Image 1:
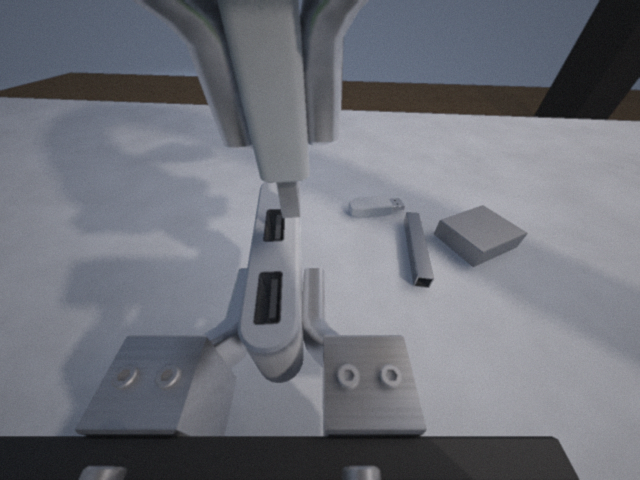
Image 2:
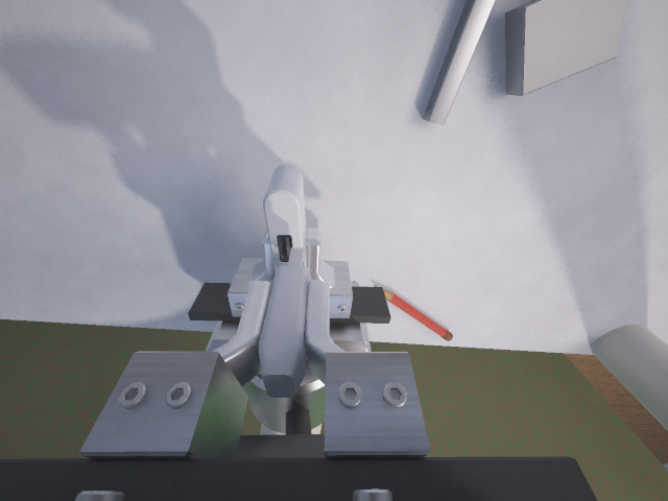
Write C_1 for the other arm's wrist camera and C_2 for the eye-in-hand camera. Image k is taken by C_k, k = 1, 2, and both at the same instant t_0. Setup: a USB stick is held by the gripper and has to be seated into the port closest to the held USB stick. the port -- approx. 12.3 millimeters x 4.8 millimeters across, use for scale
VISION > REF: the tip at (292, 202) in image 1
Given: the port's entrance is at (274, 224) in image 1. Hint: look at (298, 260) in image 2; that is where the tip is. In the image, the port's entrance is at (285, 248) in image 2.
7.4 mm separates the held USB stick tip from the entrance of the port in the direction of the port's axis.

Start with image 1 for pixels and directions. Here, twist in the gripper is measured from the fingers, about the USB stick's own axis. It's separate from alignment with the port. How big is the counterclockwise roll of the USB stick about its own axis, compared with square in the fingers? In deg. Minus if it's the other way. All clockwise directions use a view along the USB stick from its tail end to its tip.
0.0

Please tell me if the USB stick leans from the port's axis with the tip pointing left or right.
right

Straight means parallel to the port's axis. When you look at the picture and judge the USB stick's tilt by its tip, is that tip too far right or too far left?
The tip is too far right.

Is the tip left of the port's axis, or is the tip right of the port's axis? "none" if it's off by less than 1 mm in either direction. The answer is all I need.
right

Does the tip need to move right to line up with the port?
no
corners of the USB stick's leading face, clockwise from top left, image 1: (284, 189), (300, 188), (300, 217), (282, 219)
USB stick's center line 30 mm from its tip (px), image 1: (272, 65)
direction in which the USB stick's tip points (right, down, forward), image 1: [0.03, 0.66, 0.75]
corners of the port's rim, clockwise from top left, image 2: (277, 235), (290, 235), (293, 260), (281, 261)
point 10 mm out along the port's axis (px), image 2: (282, 265)
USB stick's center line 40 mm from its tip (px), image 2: (282, 365)
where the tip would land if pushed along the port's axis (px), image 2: (299, 248)
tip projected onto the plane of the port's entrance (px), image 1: (294, 223)

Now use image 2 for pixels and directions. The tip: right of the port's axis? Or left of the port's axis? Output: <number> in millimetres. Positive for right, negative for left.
+5

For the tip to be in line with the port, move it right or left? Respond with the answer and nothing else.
left
